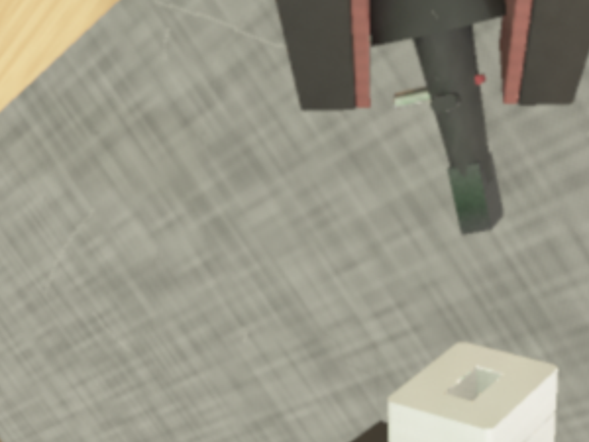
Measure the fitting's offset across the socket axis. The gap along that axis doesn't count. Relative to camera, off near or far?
Near

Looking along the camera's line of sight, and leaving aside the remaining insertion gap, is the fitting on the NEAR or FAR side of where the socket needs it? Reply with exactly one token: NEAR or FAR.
NEAR

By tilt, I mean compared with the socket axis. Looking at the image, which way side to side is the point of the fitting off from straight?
Right

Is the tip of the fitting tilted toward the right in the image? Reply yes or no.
yes

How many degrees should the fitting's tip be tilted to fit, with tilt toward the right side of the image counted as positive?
-12°

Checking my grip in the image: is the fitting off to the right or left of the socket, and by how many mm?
Right, 1 mm

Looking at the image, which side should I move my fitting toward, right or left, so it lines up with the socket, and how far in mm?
Left, 1 mm

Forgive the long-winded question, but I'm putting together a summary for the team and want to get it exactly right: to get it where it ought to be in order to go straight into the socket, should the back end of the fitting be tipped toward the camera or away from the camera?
Toward

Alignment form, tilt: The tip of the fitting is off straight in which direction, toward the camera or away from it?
The tip is off straight by 11° toward the camera.

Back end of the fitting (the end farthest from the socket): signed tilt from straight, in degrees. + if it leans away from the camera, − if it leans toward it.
11°
